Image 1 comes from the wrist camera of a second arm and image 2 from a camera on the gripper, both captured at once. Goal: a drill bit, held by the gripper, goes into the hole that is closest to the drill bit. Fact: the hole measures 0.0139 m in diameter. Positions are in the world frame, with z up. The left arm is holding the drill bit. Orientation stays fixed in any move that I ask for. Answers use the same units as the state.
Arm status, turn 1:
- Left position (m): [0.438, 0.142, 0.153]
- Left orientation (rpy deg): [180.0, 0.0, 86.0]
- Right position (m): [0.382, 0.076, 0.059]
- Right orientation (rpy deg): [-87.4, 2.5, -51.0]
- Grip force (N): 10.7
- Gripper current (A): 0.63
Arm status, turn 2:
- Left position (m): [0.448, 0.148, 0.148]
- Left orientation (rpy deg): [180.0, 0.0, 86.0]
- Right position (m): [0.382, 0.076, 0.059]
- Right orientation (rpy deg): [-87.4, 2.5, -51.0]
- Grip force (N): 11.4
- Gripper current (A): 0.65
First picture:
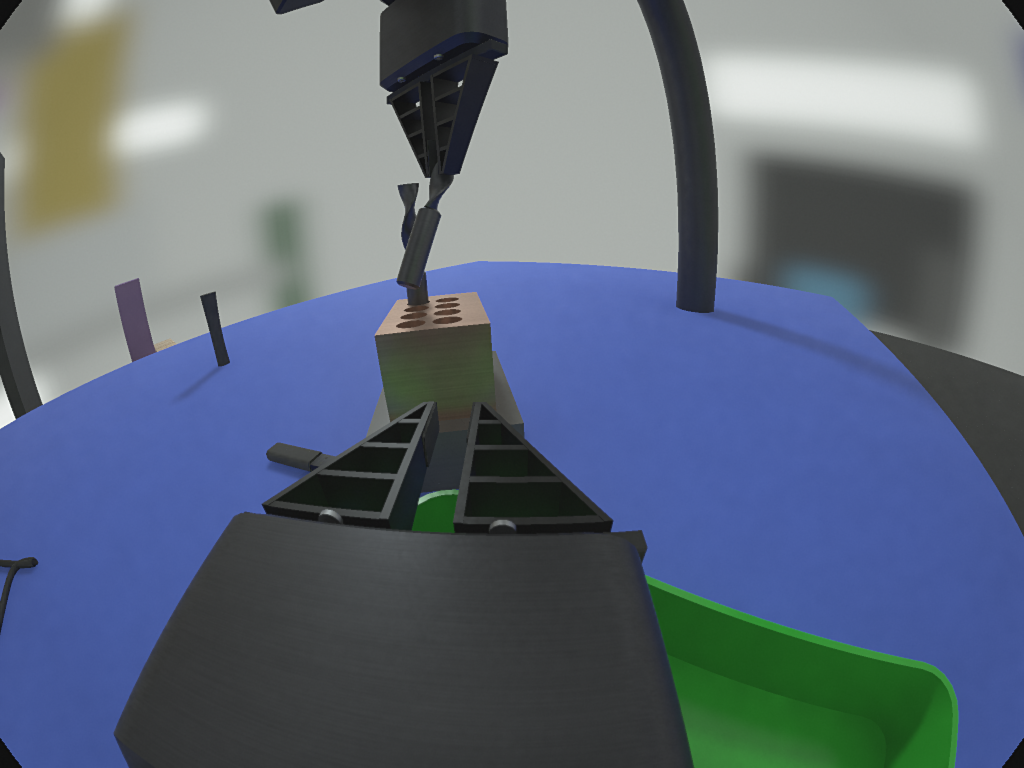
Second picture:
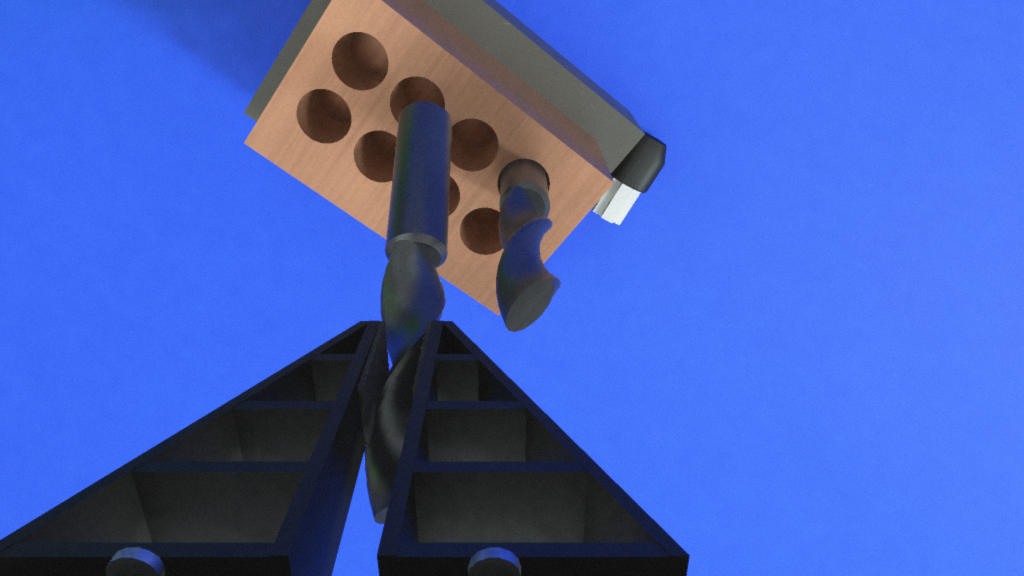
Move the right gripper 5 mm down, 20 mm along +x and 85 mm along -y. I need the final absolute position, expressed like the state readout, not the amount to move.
[0.402, -0.009, 0.054]
